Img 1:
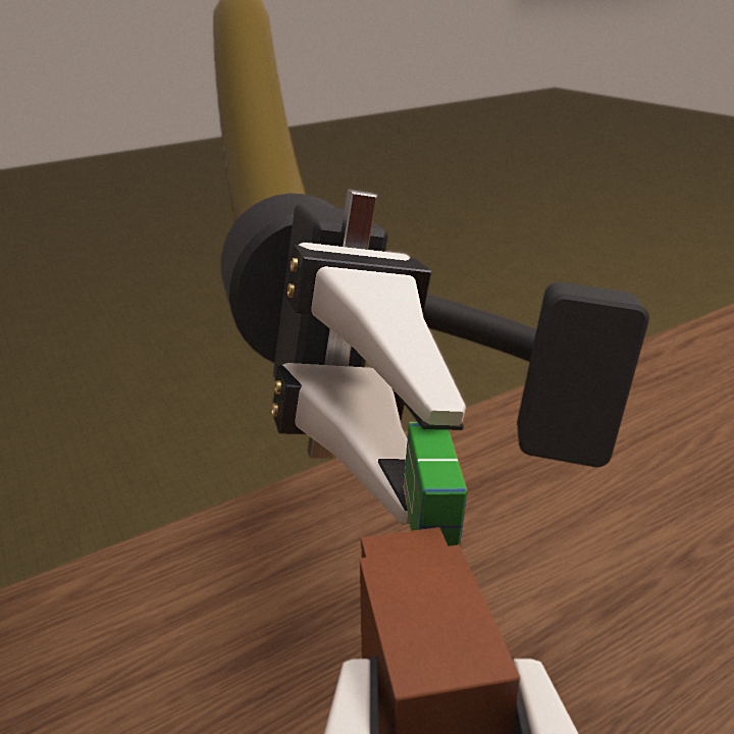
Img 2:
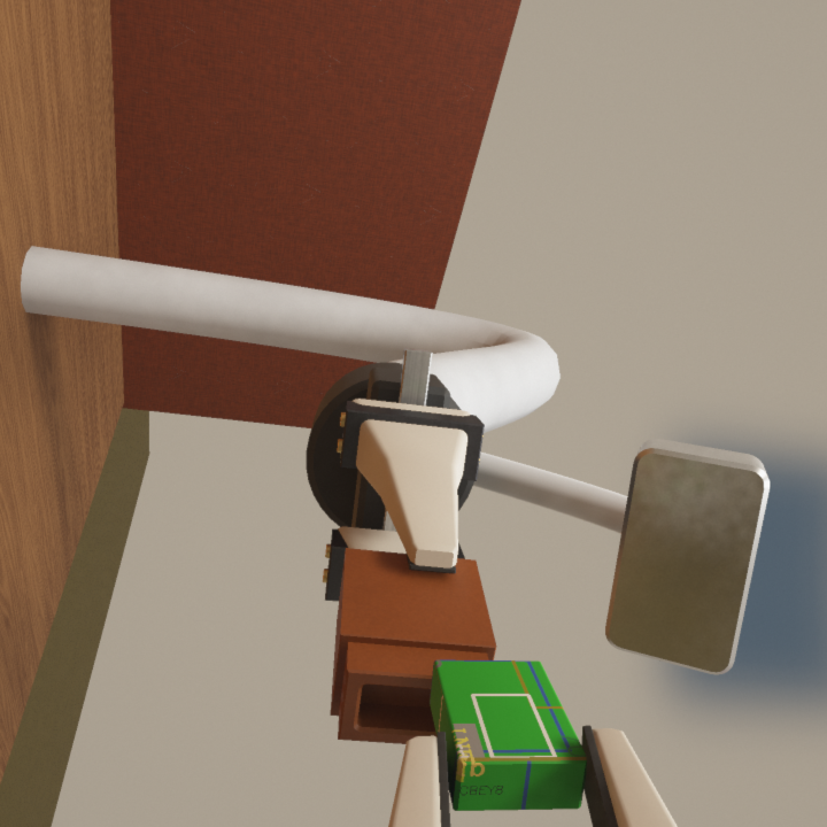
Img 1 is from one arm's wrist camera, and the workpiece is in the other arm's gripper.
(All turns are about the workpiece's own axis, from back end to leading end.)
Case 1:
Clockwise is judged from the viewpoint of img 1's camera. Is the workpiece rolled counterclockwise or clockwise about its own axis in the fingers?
Counterclockwise
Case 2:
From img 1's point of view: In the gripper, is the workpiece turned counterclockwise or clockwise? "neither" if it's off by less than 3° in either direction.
Counterclockwise
